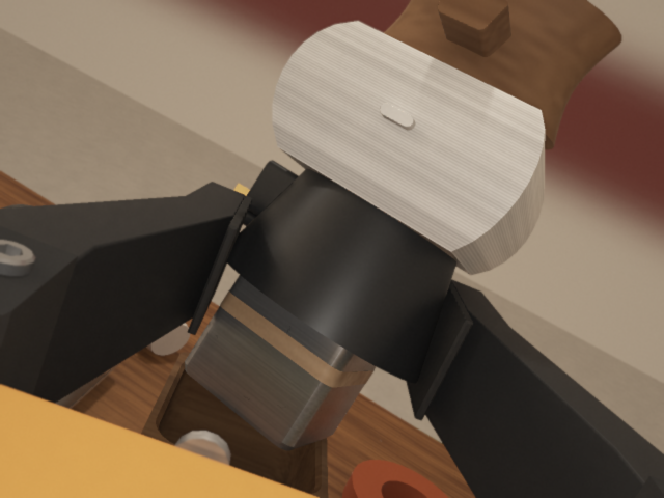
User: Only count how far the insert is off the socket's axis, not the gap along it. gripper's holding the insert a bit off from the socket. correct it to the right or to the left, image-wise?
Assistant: to the left
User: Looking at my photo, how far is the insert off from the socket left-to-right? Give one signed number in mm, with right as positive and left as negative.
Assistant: +1 mm
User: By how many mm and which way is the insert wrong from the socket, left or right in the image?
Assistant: 1 mm right
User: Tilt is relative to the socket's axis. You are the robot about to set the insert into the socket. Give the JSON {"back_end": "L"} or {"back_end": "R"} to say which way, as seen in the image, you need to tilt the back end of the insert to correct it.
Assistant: {"back_end": "L"}
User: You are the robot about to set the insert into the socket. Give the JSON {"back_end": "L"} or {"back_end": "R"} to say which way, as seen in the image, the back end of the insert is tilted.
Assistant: {"back_end": "R"}
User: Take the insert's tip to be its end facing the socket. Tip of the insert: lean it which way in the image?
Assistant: Right
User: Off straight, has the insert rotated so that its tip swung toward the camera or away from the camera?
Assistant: Toward the camera
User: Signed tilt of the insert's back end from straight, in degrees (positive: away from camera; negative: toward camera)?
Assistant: +12°
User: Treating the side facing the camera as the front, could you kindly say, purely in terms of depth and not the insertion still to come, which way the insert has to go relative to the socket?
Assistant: Toward the front
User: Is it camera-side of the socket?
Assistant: No.
